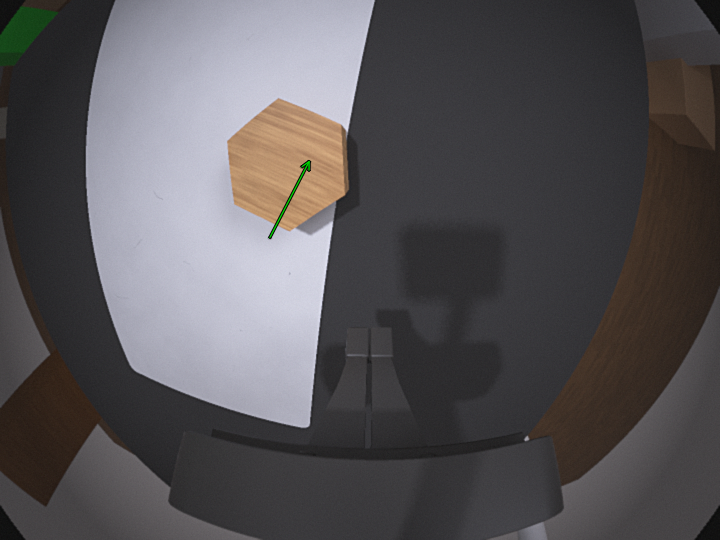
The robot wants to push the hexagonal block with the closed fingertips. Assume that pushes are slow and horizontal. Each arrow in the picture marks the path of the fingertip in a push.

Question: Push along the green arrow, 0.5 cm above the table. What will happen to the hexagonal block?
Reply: It slides, and turns counterclockwise by about 35° (seen from above).
